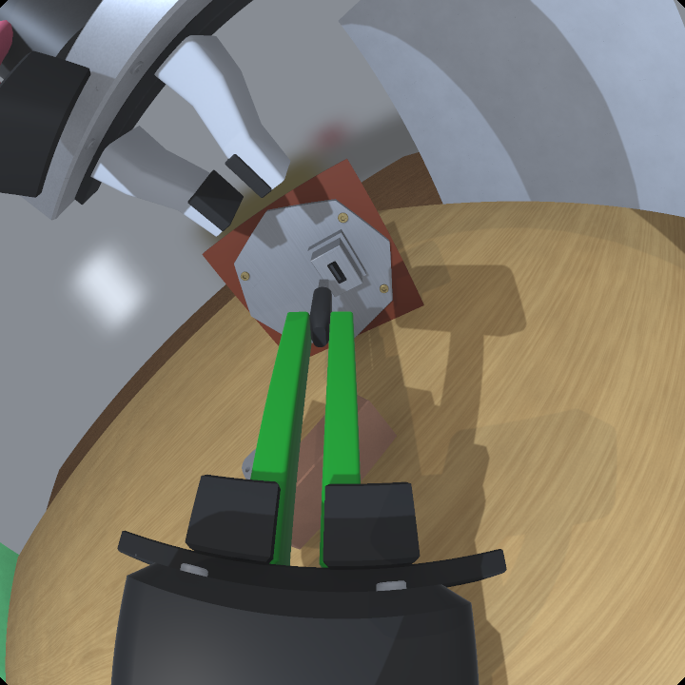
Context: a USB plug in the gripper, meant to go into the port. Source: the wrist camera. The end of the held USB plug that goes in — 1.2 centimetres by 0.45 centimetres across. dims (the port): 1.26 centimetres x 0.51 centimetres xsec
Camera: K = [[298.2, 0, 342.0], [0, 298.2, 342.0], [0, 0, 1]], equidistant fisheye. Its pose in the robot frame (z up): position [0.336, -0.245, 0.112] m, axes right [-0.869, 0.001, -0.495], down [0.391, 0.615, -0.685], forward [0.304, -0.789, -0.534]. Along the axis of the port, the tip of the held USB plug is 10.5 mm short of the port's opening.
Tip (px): (324, 289)
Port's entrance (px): (337, 272)
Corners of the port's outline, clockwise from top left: (326, 265), (335, 260), (347, 279), (338, 284)
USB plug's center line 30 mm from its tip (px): (320, 325)
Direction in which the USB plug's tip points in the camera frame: [0.00, -0.64, 0.77]
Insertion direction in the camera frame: [0.00, -0.61, 0.79]
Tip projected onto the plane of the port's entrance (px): (325, 280)
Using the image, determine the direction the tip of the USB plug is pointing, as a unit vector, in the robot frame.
[-0.02, -1.00, 0.02]
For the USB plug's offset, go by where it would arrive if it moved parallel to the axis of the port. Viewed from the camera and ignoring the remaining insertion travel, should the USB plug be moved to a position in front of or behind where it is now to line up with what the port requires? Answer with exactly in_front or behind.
in_front
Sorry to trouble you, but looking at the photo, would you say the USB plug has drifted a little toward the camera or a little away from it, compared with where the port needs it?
away
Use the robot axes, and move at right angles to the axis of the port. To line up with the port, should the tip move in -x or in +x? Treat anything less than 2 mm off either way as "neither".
-x
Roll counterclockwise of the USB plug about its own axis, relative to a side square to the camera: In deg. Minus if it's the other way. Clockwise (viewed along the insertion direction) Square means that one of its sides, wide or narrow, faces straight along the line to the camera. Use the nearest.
+7.0
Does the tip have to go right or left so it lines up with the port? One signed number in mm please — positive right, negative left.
+5.8
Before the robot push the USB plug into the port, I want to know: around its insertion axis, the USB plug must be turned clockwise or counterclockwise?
Counterclockwise
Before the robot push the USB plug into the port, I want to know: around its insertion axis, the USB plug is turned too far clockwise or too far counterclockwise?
Too far clockwise
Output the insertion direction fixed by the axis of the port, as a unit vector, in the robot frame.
[0.00, -1.00, 0.00]
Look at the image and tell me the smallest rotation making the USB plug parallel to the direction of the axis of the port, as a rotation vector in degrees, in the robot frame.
[1, 0, 1]
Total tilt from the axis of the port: 1.6 deg
